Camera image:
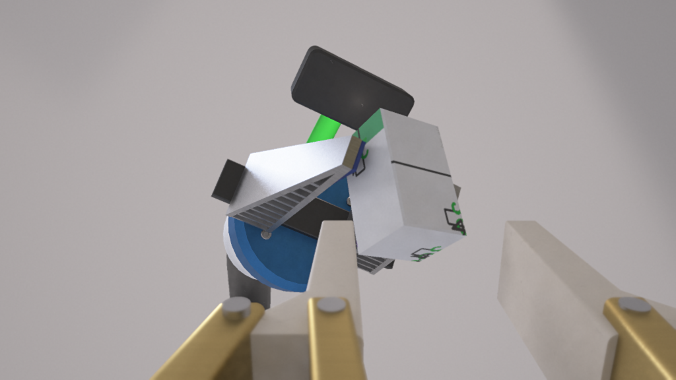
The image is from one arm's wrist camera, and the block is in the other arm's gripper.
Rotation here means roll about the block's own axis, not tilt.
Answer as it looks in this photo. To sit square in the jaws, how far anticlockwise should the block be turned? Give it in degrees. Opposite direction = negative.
-19

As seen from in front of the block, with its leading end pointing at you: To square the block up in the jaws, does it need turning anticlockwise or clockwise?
Clockwise

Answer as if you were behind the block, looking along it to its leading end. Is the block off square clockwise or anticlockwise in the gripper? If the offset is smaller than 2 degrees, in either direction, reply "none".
Clockwise

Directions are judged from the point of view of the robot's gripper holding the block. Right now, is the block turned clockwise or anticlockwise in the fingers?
Clockwise
